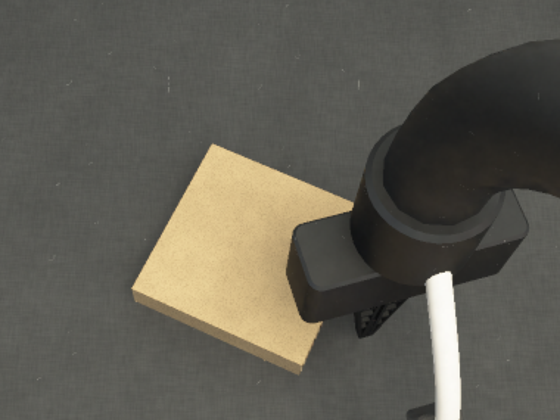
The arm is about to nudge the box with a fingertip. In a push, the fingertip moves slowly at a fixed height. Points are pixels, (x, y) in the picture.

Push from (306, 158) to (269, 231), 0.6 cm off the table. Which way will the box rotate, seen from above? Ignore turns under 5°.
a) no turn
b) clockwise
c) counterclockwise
a
